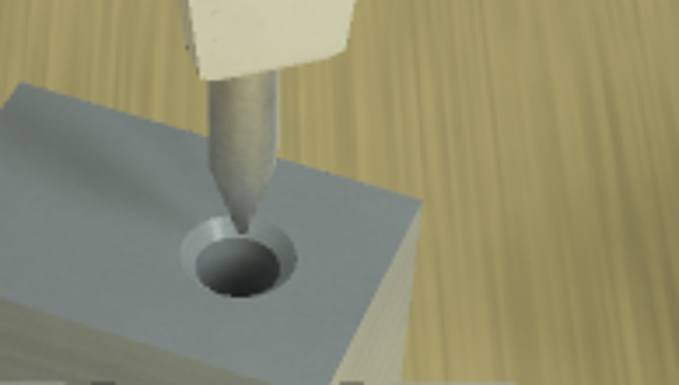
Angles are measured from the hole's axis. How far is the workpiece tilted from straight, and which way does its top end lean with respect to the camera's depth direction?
3 degrees, top end toward the camera
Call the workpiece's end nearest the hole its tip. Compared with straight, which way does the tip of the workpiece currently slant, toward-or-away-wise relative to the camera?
Away from the camera
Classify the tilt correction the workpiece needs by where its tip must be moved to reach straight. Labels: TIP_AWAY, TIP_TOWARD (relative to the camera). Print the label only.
TIP_TOWARD
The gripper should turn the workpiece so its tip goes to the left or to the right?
So the tip goes to the left.
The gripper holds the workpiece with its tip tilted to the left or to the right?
The tip is tilted to the right.
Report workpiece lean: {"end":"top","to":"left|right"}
{"end":"top","to":"left"}
